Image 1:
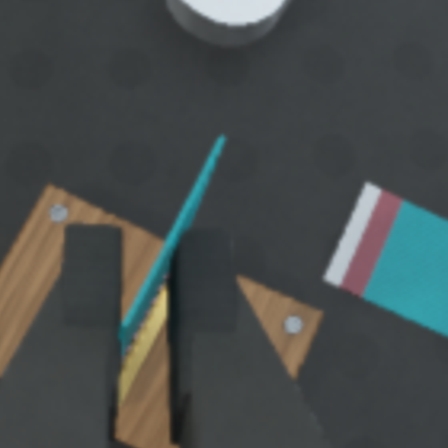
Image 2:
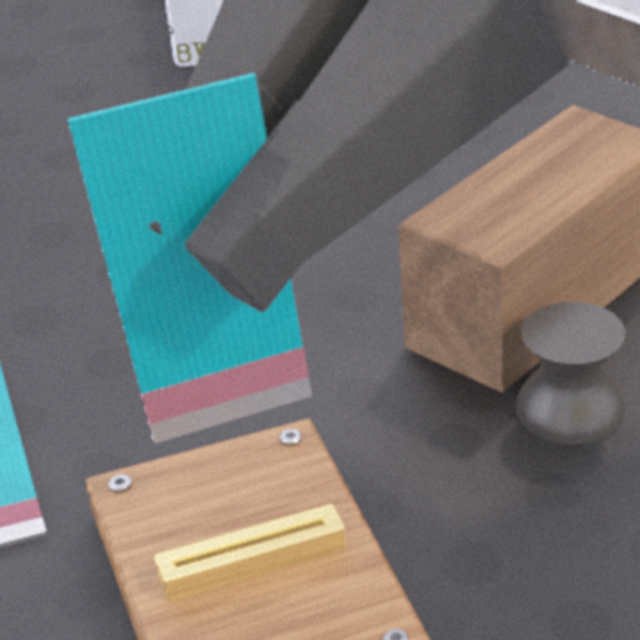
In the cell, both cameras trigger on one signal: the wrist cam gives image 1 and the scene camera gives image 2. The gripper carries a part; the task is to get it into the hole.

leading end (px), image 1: (143, 317)
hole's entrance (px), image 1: (138, 334)
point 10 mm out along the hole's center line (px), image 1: (139, 328)
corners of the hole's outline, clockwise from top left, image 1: (162, 276), (169, 280), (112, 392), (105, 388)
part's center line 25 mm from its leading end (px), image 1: (154, 288)
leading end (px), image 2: (233, 417)
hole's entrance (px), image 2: (250, 541)
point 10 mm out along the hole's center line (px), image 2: (244, 499)
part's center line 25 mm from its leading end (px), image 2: (205, 292)
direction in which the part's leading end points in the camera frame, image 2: [0.05, 0.74, 0.67]
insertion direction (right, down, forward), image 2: [0.00, 0.76, 0.65]
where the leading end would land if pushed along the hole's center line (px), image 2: (251, 541)
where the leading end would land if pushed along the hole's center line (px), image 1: (137, 334)
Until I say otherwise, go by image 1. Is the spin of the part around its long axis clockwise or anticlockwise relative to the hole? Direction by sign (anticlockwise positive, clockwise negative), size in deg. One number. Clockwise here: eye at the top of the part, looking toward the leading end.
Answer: -1
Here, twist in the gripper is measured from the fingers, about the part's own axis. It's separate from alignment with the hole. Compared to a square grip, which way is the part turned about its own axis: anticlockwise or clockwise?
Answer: clockwise
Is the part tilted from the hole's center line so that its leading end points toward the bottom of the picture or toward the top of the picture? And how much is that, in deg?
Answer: 3 deg down
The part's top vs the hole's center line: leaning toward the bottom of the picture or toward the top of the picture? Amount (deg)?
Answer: 3 deg up
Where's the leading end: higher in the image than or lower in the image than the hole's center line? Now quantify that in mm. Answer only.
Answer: 0 mm
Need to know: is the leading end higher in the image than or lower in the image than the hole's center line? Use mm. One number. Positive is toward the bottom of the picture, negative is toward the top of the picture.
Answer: 0
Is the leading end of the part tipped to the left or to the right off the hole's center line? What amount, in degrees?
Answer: 1 deg left
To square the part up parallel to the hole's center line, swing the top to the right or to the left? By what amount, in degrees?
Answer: 1 deg left
